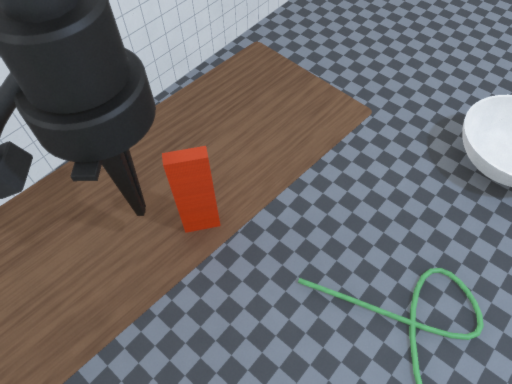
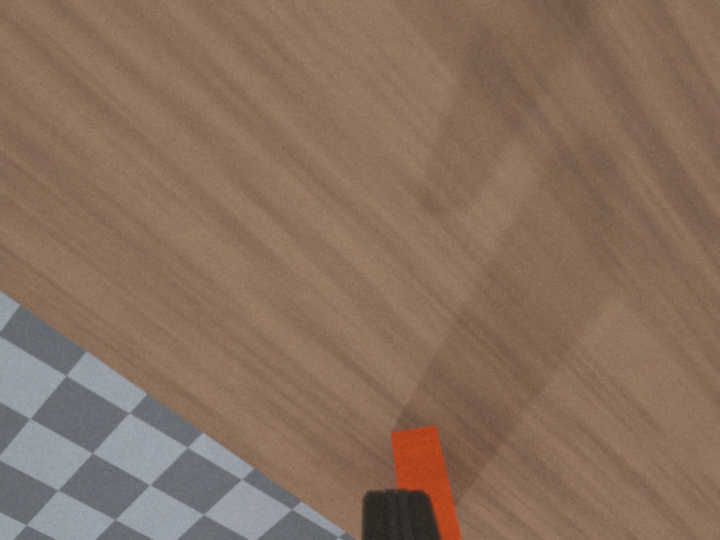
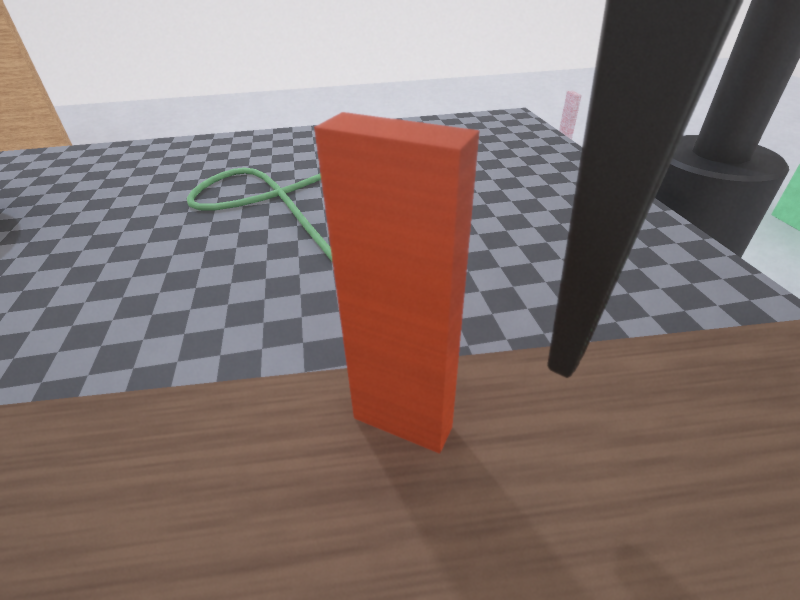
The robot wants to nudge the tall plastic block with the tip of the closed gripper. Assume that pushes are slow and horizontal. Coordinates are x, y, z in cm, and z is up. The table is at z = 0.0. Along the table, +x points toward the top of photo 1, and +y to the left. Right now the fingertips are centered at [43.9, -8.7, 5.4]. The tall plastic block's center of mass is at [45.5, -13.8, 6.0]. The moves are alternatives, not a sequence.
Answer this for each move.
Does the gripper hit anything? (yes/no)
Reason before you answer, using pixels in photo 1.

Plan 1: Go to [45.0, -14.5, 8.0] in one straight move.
Path of the gripper's tip: [141, 211] to [199, 186]
Height above the table: 5.4 cm to 8.0 cm
After 2.8 cm, a finger hits the tall plastic block at [162, 158].
Answer: yes

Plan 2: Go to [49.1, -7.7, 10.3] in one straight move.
Path of the gripper's tip: [141, 211] to [126, 137]
Height above the table: 5.4 cm to 10.3 cm
Nothing is in the way.
Answer: no

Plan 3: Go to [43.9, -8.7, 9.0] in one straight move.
Path of the gripper's tip: [141, 211] to [132, 190]
Height above the table: 5.4 cm to 9.0 cm
Nothing is in the way.
Answer: no
